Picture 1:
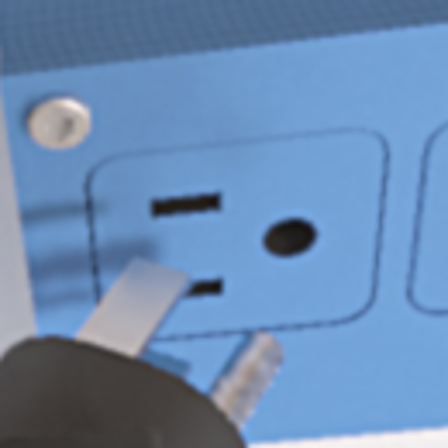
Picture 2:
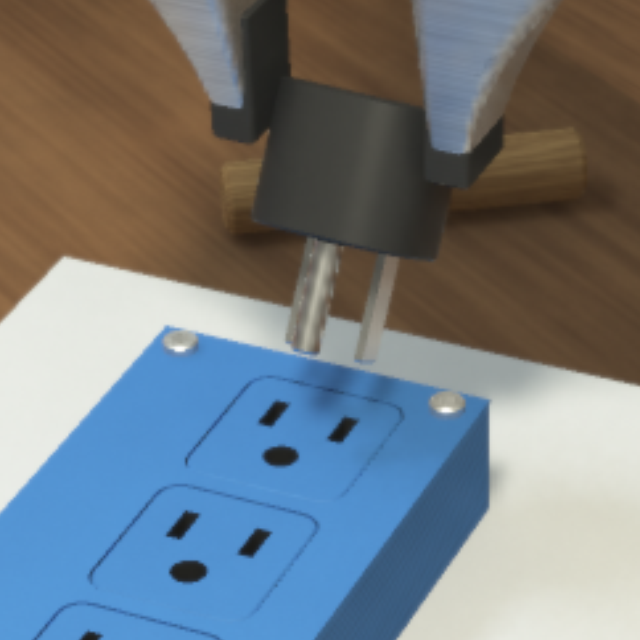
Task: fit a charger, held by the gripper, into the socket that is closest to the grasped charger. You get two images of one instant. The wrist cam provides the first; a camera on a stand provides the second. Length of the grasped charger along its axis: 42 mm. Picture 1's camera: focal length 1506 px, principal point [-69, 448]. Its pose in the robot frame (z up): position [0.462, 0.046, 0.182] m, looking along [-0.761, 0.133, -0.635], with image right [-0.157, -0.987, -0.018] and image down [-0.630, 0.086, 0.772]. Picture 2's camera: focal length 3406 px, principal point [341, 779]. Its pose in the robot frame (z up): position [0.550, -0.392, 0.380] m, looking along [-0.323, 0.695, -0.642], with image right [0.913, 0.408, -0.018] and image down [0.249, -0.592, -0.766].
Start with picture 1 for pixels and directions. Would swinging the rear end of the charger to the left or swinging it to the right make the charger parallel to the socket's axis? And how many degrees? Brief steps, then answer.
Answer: Leading end at [210, 328]
10 mm back along its center line: [166, 394]
If it were straight, that would be at [221, 402]
The difference has a component of 52.7 px to the left
At about 10.33 px/mm, that's 52.7 / 10.33 = 5.1 mm
Its rear end leans asin(5.1 / 10) = 31° that way, so its leading end points to the right
Final answer: Right, 31 degrees

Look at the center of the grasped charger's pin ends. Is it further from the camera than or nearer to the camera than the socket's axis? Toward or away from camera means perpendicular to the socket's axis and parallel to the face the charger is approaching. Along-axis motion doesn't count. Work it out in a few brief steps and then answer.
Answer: Picture 1: leading end at [210, 328], socket at [235, 243]
Picture 2: leading end at [318, 353], socket at [295, 437]
Let g be the gap along the axis, d the offset away from picture 1's camera, and s the offset to the right in picture 1
s ≈ -3.8 mm
In picture 1 it looks 8.0 mm out along the axis: 0.69 g + 0.72 d + 0.01 s = 8.0
In picture 2 it looks 4.2 mm across the axis (right is positive): -0.94 d - 0.35 s = 4.2
Solving: g = 14.8 mm, d = -3.1 mm
Final answer: Nearer
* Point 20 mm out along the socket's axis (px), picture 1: [257, 379]
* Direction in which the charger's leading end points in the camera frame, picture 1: [0.53, -0.69, 0.50]
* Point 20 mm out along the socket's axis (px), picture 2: [292, 335]
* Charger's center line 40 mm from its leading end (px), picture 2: [372, 111]
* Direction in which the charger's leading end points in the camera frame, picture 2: [-0.22, 0.95, 0.20]
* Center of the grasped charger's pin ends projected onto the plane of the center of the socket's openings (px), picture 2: [320, 428]
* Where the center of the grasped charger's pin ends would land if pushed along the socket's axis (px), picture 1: [197, 229]

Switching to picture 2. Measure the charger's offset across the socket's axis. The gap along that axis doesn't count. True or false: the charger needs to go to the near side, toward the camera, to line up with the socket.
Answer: True

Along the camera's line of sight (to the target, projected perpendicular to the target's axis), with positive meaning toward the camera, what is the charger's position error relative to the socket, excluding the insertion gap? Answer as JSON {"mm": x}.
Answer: {"mm": -2.5}

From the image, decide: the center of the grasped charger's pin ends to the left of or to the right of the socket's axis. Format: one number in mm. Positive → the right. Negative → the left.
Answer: +4.2

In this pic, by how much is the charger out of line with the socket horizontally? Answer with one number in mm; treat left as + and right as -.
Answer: -4.2 mm
